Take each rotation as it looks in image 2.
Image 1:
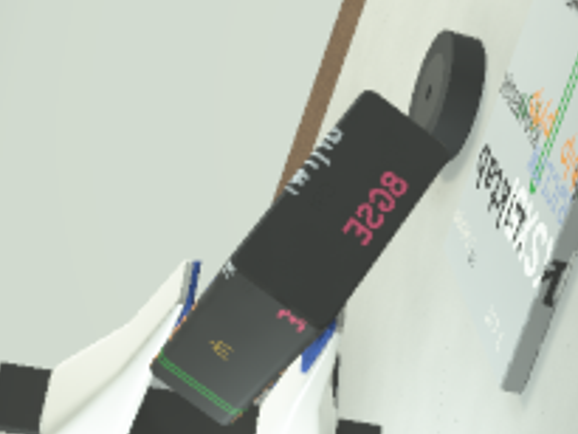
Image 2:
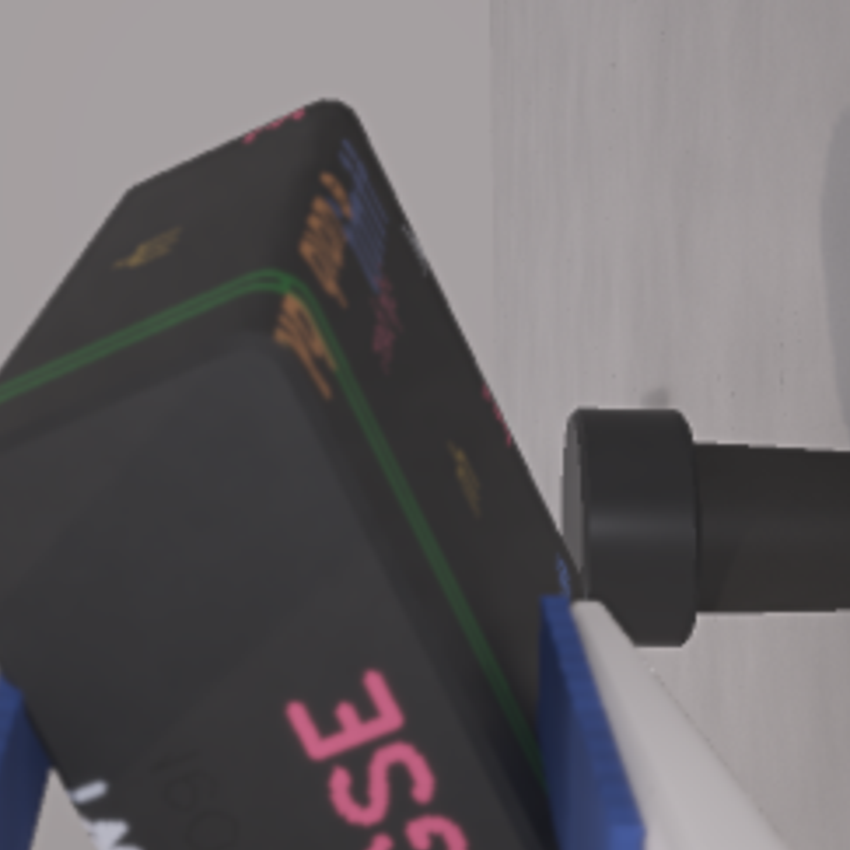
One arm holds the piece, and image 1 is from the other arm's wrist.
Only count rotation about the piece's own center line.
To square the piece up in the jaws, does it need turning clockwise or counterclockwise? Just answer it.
clockwise
